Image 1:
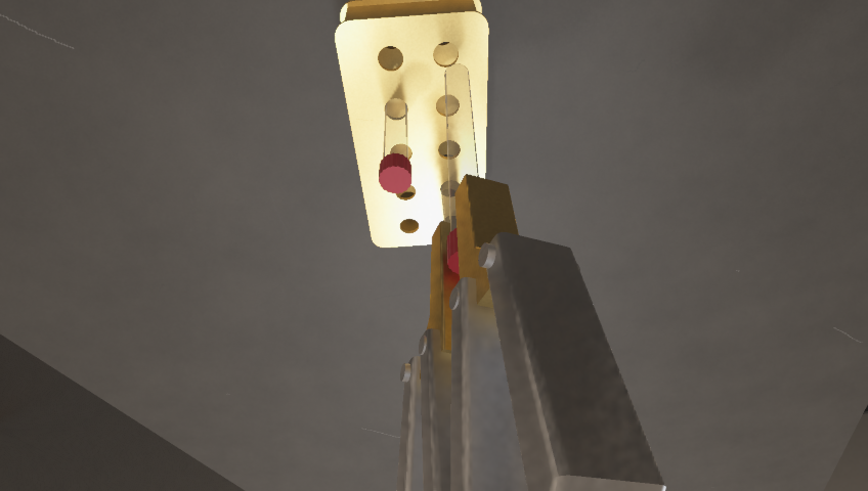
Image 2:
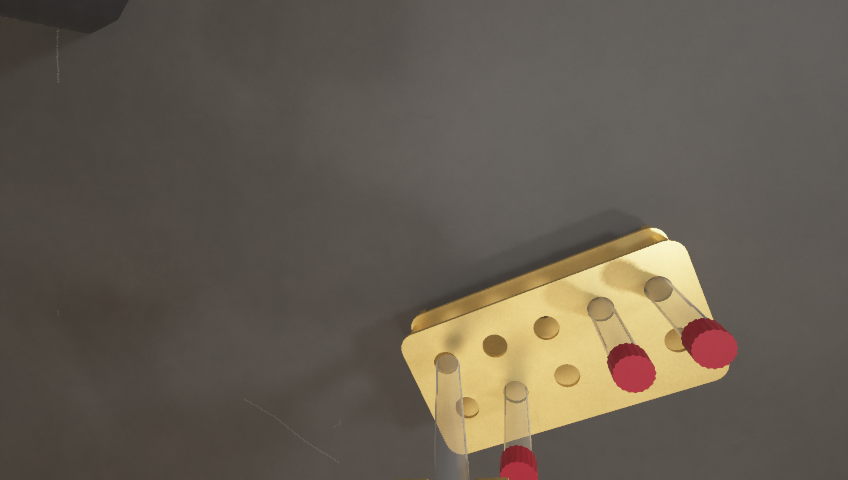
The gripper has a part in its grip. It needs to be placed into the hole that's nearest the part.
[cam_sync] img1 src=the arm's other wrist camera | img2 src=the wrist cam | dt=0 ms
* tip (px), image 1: (456, 73)
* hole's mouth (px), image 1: (445, 54)
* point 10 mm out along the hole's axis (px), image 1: (447, 66)
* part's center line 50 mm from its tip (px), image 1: (463, 167)
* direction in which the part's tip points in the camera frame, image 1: [0.00, -0.77, 0.64]
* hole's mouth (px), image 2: (446, 363)
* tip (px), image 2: (447, 364)
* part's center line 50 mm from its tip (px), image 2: (450, 451)
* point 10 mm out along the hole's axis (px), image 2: (442, 375)
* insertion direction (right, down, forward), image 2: [0.17, -0.23, 0.96]
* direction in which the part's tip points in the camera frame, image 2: [0.04, -0.22, 0.98]
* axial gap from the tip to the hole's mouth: 0.90 cm
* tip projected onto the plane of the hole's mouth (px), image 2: (450, 353)
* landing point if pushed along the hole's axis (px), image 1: (454, 62)
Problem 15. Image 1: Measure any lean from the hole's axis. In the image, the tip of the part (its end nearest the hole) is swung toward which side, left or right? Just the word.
right
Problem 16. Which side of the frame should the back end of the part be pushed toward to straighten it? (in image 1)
Right
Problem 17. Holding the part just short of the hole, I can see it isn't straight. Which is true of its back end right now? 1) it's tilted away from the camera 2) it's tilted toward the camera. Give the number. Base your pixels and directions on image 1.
1
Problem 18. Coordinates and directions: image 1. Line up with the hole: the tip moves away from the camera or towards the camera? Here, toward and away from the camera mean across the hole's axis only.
towards
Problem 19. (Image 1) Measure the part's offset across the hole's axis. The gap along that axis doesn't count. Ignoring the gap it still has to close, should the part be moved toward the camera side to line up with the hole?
Yes
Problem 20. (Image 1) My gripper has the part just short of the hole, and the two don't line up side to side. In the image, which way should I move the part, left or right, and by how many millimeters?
Left, 2.6 mm
